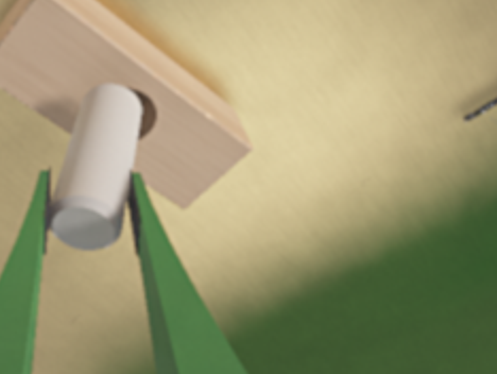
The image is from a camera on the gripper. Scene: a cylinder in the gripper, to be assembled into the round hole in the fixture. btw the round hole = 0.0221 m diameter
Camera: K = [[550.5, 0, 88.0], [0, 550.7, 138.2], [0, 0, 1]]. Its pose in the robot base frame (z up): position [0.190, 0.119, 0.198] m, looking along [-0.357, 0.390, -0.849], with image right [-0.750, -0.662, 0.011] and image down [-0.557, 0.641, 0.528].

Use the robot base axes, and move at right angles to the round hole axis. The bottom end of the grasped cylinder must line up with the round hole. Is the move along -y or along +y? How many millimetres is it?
3 mm +y
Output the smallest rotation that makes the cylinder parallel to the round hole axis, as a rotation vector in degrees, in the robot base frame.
[11, -4, 0]
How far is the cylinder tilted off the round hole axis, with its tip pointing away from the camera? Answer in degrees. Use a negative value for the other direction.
-5
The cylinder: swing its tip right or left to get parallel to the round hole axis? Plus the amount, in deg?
11° left
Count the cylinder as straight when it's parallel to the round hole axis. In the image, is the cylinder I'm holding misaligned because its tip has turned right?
Yes
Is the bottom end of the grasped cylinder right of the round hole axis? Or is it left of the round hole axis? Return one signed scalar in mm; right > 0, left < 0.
-4
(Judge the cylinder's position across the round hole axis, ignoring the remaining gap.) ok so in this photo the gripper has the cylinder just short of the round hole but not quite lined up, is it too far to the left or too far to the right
too far to the left
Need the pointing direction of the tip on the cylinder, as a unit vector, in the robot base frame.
[-0.06, -0.19, -0.98]
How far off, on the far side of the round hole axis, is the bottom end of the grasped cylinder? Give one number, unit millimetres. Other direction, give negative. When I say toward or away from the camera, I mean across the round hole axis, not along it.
-9
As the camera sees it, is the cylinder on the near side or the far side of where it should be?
the near side
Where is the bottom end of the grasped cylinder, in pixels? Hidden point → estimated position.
(111, 106)
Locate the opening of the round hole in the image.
(125, 116)
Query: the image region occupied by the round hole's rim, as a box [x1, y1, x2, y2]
[94, 88, 157, 143]
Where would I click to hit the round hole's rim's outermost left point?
(94, 120)
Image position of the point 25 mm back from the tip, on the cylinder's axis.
(100, 153)
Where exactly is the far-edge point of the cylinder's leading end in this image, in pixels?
(114, 125)
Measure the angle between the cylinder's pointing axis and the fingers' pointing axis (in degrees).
19
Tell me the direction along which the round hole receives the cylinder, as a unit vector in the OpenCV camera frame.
[-0.01, -0.53, 0.85]
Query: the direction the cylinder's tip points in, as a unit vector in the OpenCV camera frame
[0.16, -0.61, 0.78]
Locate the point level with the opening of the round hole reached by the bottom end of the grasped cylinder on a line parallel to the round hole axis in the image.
(110, 95)
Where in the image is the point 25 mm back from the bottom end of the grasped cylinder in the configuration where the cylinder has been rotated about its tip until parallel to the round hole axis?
(115, 147)
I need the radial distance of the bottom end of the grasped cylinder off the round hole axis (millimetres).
10
